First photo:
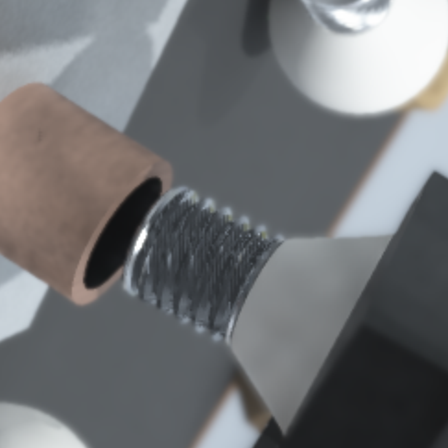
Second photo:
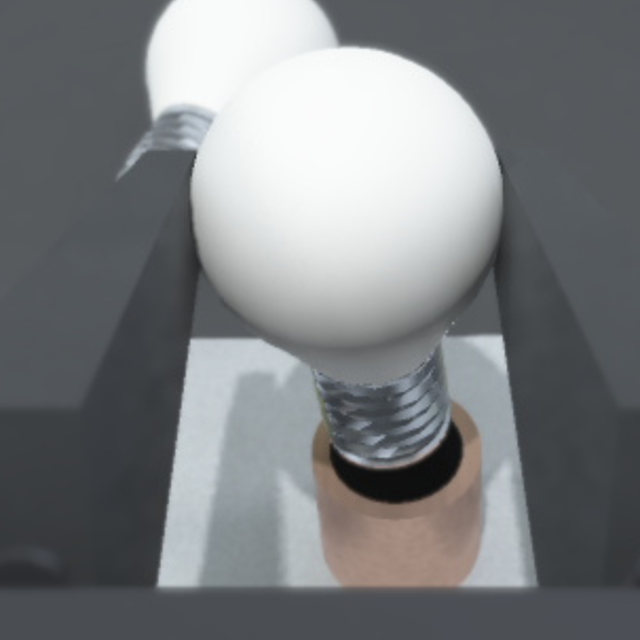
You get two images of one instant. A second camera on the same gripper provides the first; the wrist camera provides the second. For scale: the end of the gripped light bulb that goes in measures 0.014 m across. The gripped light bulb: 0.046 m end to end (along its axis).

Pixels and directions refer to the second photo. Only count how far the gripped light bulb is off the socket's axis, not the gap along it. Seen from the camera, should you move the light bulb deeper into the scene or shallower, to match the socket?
Shallower
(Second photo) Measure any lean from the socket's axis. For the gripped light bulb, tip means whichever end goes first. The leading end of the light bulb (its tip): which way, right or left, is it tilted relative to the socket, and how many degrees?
Right, 5°
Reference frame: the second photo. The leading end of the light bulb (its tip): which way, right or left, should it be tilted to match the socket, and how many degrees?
Left, 5°
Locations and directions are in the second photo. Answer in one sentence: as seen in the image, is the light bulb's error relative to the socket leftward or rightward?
Its error is leftward.
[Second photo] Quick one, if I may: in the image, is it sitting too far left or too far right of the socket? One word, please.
left
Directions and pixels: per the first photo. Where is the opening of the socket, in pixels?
(123, 233)
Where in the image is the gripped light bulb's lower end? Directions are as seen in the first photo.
(153, 238)
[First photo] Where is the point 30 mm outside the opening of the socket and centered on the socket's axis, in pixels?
(352, 380)
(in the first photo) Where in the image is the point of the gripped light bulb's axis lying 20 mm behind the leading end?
(310, 320)
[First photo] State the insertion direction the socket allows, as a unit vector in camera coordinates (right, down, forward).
[-0.84, -0.53, 0.07]
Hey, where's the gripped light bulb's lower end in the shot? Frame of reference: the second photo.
(388, 420)
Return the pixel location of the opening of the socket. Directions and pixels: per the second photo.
(396, 448)
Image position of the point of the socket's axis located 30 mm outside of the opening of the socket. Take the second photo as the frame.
(386, 248)
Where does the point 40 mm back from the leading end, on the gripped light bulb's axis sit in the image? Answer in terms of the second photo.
(332, 135)
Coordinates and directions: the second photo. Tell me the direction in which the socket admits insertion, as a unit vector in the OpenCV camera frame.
[0.06, 0.74, 0.67]
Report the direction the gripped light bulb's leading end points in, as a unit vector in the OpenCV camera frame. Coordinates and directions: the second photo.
[0.15, 0.74, 0.66]
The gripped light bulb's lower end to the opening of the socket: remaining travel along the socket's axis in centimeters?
0.27 cm
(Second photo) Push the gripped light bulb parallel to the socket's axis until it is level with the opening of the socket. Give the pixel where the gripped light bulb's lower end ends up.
(389, 435)
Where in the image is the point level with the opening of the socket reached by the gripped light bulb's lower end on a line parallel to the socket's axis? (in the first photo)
(133, 225)
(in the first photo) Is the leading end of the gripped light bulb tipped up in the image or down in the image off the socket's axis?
down
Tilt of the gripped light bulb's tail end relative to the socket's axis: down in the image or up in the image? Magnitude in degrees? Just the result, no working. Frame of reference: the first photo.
up, 5 degrees
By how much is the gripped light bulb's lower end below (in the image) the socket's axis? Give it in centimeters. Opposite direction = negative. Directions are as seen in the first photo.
-0.13
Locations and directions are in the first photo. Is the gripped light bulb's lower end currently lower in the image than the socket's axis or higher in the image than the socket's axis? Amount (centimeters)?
higher, 0.13 cm
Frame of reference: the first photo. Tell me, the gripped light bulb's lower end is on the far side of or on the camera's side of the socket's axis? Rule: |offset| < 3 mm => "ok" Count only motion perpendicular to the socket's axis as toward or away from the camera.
ok
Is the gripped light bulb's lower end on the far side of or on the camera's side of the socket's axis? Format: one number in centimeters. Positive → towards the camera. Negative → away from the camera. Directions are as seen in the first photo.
-0.14
